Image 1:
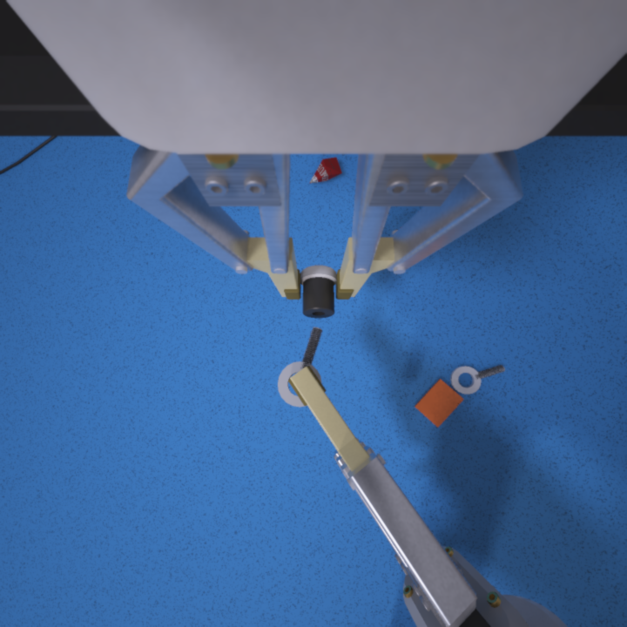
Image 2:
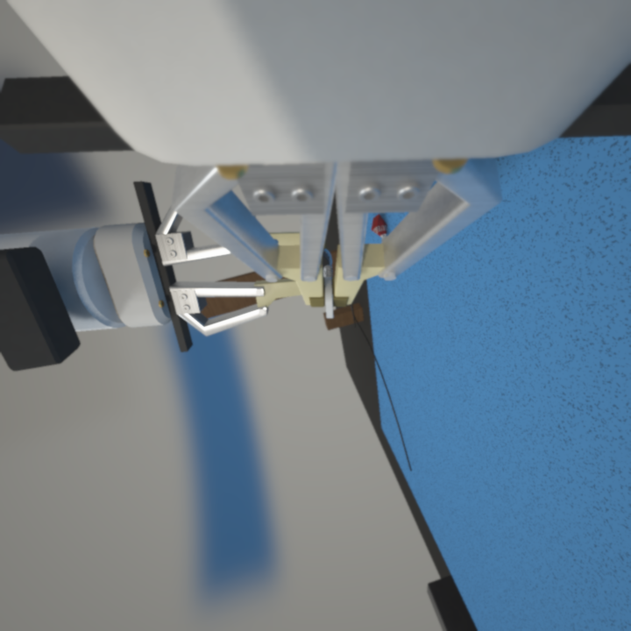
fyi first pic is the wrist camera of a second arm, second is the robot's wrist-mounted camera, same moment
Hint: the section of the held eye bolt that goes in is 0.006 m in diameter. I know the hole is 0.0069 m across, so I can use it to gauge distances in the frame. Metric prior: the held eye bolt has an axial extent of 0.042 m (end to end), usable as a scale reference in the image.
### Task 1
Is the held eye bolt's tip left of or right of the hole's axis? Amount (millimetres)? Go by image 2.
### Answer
7 mm right

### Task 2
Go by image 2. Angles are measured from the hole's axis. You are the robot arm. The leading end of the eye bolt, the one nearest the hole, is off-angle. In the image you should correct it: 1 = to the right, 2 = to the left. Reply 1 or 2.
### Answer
1

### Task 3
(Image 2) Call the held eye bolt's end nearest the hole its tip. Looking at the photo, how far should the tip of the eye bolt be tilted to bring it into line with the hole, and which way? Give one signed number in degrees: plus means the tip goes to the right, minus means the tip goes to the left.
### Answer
2°

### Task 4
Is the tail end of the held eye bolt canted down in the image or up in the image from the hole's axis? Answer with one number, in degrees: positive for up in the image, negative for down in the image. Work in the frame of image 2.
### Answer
-18

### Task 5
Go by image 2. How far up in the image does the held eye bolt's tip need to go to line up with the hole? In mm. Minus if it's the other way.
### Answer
0

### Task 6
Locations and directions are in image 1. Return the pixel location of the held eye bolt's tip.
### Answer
(317, 328)

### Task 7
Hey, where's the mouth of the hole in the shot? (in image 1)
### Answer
(318, 313)

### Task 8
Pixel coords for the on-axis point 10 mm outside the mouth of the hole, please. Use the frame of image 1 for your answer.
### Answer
(318, 332)

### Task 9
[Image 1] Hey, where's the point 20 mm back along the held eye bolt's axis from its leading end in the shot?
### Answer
(306, 363)

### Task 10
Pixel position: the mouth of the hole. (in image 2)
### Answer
(316, 267)

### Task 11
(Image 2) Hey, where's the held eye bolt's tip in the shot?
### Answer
(328, 269)

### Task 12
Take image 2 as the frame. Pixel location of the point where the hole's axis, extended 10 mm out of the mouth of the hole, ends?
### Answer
(316, 270)

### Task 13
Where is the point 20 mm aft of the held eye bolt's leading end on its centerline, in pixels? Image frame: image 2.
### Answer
(328, 286)

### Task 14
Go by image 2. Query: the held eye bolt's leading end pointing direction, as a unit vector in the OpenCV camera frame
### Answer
[0.02, -0.64, 0.77]

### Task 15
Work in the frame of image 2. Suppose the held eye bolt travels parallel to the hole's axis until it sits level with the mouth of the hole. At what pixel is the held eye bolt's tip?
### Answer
(328, 267)

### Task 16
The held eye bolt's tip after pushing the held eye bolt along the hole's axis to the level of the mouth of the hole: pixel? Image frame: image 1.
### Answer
(317, 317)

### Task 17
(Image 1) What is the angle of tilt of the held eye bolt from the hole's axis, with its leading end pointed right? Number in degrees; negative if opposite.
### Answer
18

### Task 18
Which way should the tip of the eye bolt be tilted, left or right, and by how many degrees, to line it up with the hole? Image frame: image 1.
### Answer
Left, 18 degrees
